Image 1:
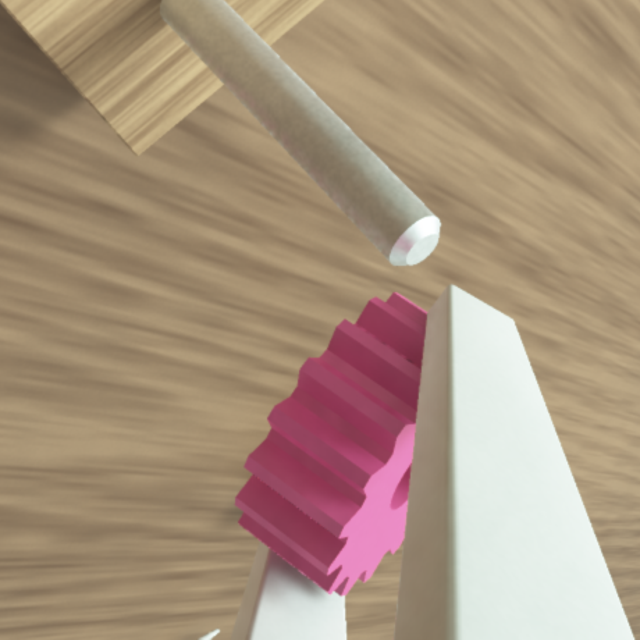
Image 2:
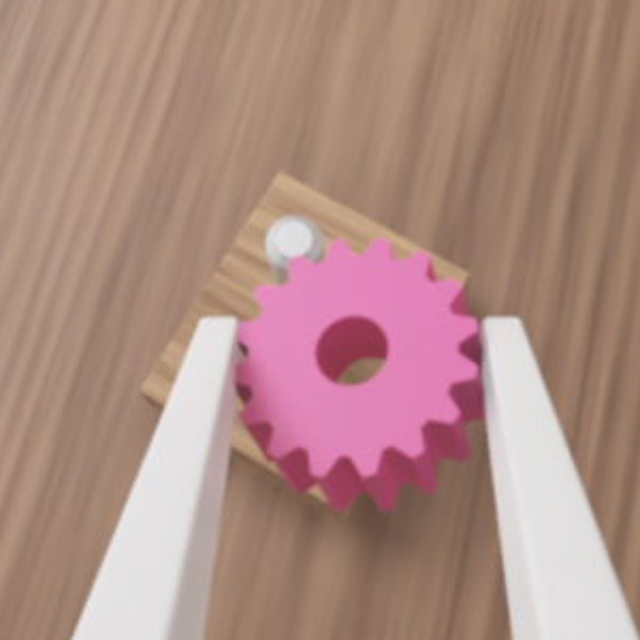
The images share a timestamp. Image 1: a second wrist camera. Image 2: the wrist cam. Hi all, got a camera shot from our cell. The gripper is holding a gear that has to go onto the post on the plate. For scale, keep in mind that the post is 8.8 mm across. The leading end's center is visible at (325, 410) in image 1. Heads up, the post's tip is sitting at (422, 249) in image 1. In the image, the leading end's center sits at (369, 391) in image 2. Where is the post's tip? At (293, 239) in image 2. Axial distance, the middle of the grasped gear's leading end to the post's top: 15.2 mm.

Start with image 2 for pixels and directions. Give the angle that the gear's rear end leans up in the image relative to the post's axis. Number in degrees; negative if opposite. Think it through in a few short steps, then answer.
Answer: Leading end at (369, 391)
10 mm back along its center line: (356, 360)
If it were straight, that would be at (369, 374)
The difference has a component of 14.8 px up in the image
At about 7.92 px/mm, that's 14.8 / 7.92 = 1.9 mm
Its rear end leans asin(1.9 / 10) = 11° that way, so its leading end points down in the image
=> 11
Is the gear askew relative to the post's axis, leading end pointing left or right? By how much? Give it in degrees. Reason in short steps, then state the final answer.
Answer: Leading end at (369, 391)
10 mm back along its center line: (356, 360)
If it were straight, that would be at (369, 374)
The difference has a component of 13.2 px left
At about 7.86 px/mm, that's 13.2 / 7.86 = 1.7 mm
Its rear end leans asin(1.7 / 10) = 10° that way, so its leading end points right
=> 10° right
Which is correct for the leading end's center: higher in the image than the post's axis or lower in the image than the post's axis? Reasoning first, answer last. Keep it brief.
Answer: Leading end at (369, 391), post at (293, 239)
Gap along the axis ≈ 15.2 mm
Pushed straight on, it lands at (369, 413)
Its miss has a component of 174.7 px down in the image
Scale that way ≈ 6.64 px/mm
Offset = 174.7 / 6.64 = 26.3 mm
=> Lower
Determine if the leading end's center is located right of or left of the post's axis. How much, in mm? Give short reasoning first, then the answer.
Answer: Leading end at (369, 391), post at (293, 239)
Gap along the axis ≈ 15.2 mm
Pushed straight on, it lands at (369, 413)
Its miss has a component of 78.3 px right
Scale that way ≈ 6.69 px/mm
Offset = 78.3 / 6.69 = 11.7 mm
=> 11.7 mm right
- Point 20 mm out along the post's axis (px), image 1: (521, 352)
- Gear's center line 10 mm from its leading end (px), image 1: (394, 459)
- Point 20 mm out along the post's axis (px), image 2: (285, 193)
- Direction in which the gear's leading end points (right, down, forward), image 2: [0.17, 0.60, 0.78]
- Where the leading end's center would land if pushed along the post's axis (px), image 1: (251, 321)
